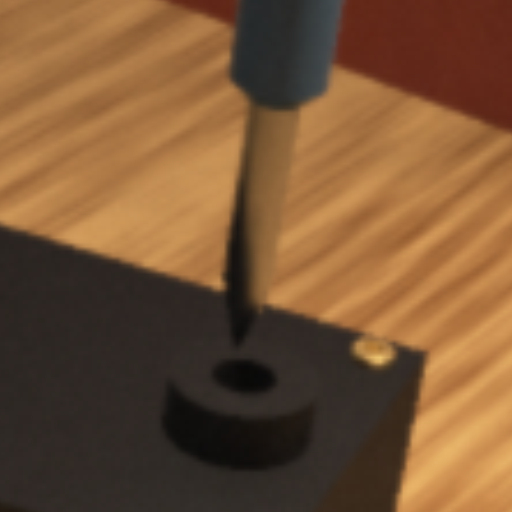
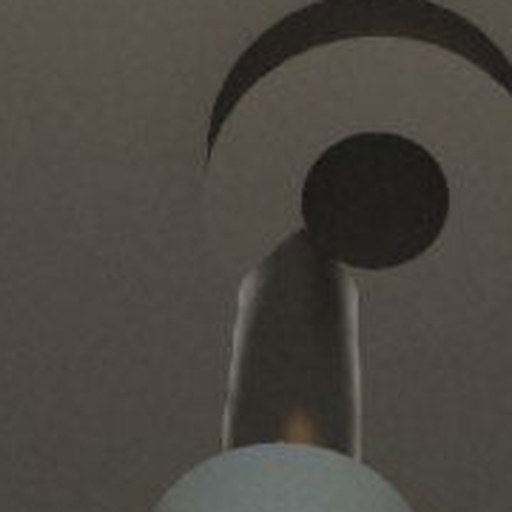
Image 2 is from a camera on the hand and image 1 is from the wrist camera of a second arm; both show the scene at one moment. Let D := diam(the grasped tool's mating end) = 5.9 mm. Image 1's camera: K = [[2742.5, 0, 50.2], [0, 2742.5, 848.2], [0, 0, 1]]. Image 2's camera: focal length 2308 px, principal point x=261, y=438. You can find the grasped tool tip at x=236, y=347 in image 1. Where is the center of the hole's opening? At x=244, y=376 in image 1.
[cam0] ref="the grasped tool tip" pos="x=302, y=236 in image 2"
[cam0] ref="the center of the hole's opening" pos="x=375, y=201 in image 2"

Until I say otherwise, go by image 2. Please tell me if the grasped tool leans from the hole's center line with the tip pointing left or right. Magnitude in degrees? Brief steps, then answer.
Tip at x=302, y=236
20 mm back along its center line: x=292, y=413
If it were straight, that would be at x=303, y=416
The difference has a component of 11.2 px left
At about 22.82 px/mm, that's 11.2 / 22.82 = 0.5 mm
Its back end leans asin(0.5 / 20) = 1° that way, so its tip points right
=> Right, 1°
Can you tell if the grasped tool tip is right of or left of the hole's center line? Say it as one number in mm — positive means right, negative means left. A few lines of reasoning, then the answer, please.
Tip at x=302, y=236, hole at x=375, y=201
Gap along the axis ≈ 1.6 mm
Pushed straight in, it lands at x=302, y=224
Its miss has a component of 73.6 px left
Scale that way ≈ 19.28 px/mm
Offset = 73.6 / 19.28 = 3.8 mm
=> -3.8
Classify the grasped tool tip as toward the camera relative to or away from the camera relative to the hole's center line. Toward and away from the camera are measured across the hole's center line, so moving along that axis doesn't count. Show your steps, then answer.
Image 2: tip at x=302, y=236, hole at x=375, y=201
Image 1: tip at x=236, y=347, hole at x=244, y=376
Let g be the gap along the axis, d the offset away from image 2's camera, and s the offset to the right in image 2
s ≈ -3.8 mm
In image 2 it looks 1.4 mm out along the axis: 0.38 g + 0.92 d + 0.04 s = 1.4
In image 1 it looks 3.2 mm out along the axis: 0.86 g - 0.04 d - 0.51 s = 3.2
Solving: g = 1.5 mm, d = 1.1 mm
=> Away
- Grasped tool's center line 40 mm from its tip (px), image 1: x=287, y=21
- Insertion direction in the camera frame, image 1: [-0.08, 0.75, 0.66]
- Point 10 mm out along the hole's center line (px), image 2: x=381, y=281
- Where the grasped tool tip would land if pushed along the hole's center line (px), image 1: x=235, y=358
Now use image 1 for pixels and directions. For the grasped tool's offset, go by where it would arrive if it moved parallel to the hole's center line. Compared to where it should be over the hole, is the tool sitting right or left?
left
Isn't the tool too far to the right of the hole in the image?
No
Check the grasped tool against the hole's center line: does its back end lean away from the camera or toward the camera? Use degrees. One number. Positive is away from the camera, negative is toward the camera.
1
